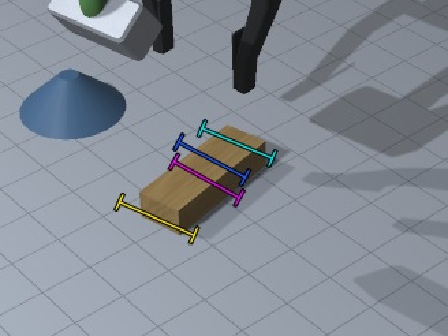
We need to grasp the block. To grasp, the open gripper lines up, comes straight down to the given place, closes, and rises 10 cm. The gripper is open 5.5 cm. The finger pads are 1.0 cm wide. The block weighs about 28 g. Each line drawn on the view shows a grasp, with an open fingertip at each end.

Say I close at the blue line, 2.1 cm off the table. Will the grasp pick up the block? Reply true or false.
false
